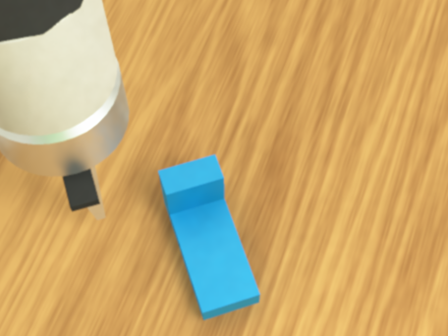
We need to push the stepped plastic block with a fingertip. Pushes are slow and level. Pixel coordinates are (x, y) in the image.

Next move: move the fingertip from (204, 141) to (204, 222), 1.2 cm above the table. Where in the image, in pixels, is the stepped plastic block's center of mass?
(205, 230)

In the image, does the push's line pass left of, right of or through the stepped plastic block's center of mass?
Through it

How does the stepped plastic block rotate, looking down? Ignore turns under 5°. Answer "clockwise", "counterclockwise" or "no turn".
no turn
